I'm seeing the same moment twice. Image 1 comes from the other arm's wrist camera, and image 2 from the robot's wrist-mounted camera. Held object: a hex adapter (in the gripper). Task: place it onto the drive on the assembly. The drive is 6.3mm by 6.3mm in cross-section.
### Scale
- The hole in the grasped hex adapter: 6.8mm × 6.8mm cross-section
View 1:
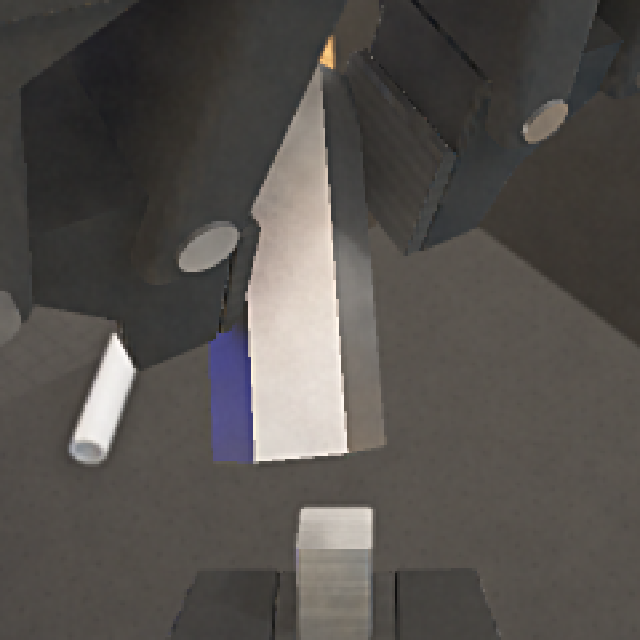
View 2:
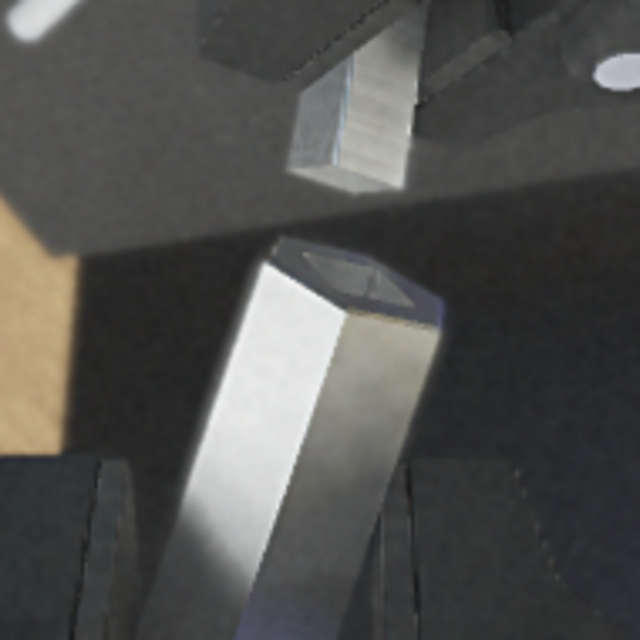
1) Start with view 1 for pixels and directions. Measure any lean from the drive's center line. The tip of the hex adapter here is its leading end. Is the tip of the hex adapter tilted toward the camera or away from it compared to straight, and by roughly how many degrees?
Toward the camera, 25°
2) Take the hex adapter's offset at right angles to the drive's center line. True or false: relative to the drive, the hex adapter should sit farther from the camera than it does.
False
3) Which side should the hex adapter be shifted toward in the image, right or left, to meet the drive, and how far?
Right, 3 mm
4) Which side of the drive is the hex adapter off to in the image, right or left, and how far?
Left, 3 mm
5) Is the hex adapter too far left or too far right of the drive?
left
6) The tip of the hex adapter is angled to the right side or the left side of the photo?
It is angled to the right side.
